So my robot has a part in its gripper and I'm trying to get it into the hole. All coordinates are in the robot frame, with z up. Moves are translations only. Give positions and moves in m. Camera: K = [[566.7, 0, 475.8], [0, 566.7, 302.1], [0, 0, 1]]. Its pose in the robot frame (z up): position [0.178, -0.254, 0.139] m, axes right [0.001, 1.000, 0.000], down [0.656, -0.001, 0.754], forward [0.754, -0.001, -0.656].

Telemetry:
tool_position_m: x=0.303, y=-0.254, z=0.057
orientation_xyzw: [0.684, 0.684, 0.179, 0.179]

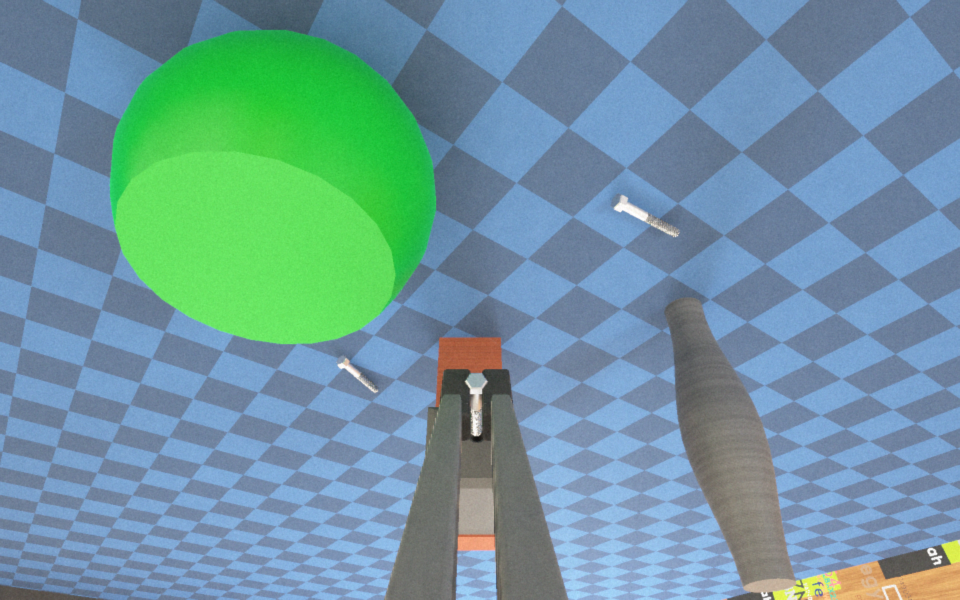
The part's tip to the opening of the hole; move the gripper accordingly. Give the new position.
x=0.305, y=-0.254, z=0.057
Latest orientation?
[0.684, 0.684, 0.179, 0.179]
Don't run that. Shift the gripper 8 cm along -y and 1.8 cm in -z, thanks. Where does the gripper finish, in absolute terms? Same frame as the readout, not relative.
x=0.303, y=-0.334, z=0.039
